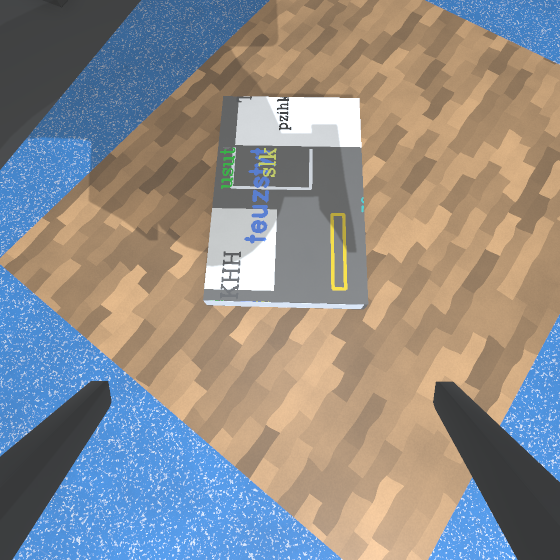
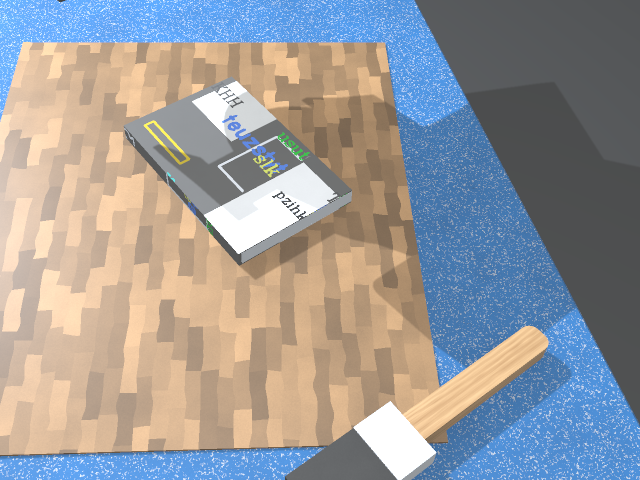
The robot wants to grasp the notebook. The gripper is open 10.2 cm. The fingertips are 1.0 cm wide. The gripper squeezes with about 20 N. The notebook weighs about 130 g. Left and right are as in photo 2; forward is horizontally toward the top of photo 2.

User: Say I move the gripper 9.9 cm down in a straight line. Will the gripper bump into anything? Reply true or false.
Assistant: true
